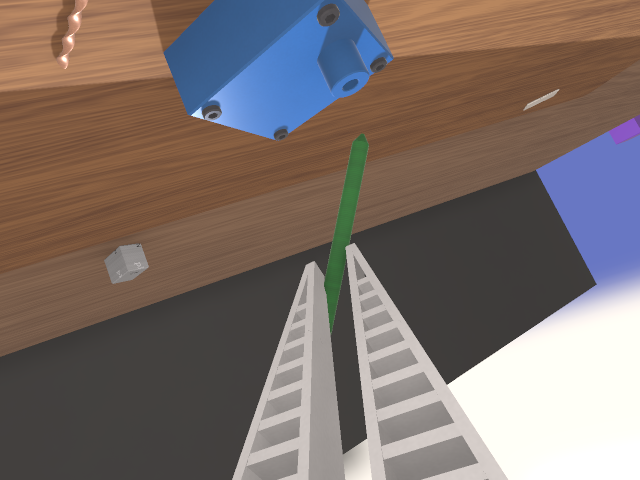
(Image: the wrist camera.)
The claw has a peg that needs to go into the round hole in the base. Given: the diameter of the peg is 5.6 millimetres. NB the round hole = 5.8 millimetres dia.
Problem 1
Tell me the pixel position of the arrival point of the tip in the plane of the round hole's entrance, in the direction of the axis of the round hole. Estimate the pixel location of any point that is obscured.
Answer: (342, 91)
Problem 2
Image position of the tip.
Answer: (362, 134)
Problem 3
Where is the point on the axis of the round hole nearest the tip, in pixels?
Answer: (371, 128)
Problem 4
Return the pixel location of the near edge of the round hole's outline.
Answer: (349, 81)
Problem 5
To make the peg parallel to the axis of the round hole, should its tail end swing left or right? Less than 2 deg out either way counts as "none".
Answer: Right
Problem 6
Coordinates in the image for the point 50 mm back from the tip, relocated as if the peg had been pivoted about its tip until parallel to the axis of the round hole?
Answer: (427, 273)
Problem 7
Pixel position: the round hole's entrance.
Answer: (350, 85)
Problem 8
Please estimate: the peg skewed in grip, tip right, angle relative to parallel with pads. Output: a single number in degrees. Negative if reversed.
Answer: 34
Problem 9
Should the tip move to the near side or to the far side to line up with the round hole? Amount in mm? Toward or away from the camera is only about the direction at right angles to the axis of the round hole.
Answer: Near side, 0.9 mm
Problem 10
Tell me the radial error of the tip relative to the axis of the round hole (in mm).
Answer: 3.4 mm
